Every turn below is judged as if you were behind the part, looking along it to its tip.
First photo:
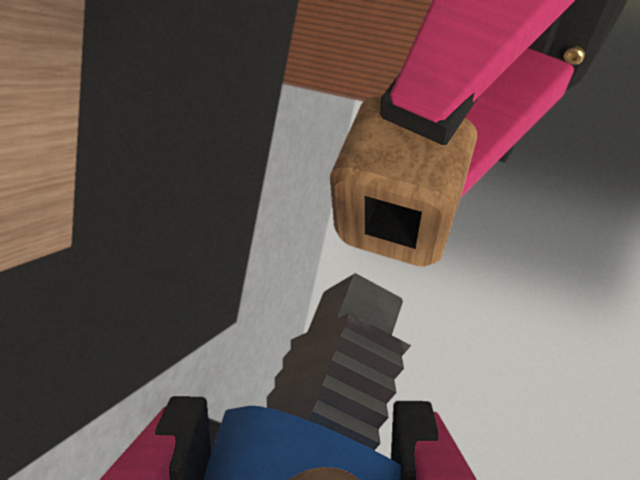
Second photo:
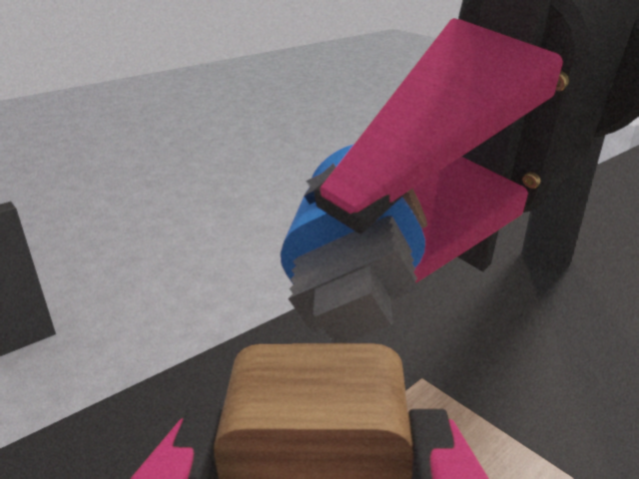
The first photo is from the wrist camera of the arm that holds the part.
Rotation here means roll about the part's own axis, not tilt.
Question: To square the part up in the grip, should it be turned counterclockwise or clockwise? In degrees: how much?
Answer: 25° counterclockwise
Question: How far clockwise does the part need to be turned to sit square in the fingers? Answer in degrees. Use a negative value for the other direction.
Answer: -25
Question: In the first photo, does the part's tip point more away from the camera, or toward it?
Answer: Away
